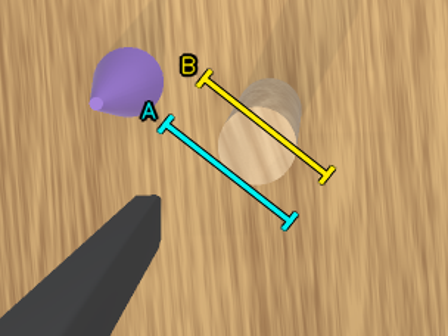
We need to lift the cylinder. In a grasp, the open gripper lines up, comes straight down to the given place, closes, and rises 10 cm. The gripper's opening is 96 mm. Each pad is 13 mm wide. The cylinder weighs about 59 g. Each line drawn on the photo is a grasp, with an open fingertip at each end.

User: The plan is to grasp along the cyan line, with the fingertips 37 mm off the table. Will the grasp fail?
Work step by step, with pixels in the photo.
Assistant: Open fingertips: (165, 124) and (289, 221)
Way in: clear.
Between the pads: nothing. They close 7 mm to the side of it.
Answer: Yes.
